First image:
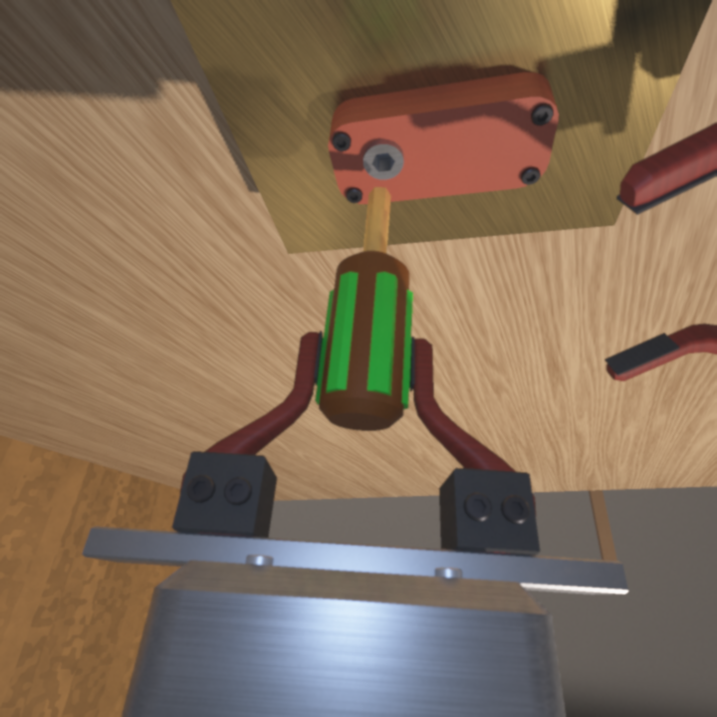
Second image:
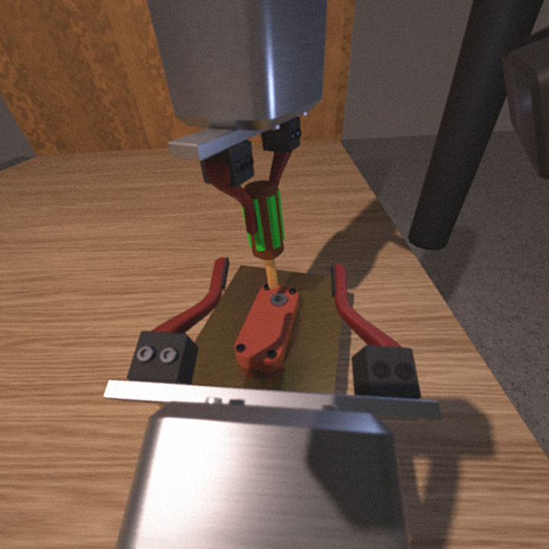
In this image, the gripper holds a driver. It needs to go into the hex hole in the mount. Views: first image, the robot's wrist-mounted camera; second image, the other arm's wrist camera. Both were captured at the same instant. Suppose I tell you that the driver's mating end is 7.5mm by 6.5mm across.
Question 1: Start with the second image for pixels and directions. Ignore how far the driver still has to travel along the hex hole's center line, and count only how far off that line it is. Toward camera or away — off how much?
2.5 mm away from the camera.
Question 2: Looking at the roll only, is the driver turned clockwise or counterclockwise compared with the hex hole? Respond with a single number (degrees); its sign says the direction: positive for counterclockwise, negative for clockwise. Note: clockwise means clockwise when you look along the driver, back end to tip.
-12
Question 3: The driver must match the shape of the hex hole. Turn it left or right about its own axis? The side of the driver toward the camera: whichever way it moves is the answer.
Right
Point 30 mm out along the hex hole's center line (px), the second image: (276, 269)
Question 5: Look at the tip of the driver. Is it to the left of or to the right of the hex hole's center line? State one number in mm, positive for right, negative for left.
-3.3
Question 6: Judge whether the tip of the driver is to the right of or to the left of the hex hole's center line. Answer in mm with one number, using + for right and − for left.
-3.3
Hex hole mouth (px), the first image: (383, 162)
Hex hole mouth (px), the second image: (278, 298)
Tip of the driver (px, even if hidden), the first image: (379, 193)
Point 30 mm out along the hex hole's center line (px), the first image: (380, 226)
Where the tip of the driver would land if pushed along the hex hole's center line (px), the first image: (380, 172)
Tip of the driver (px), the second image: (273, 286)
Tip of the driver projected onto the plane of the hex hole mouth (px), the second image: (274, 296)
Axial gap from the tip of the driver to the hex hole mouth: 10.6 mm
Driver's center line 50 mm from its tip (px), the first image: (368, 322)
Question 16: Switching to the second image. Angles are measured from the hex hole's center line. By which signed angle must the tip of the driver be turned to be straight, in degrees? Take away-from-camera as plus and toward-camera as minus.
+4°
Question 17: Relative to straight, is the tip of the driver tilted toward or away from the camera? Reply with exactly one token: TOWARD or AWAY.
TOWARD
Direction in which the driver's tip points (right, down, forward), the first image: [0.09, -0.91, 0.41]
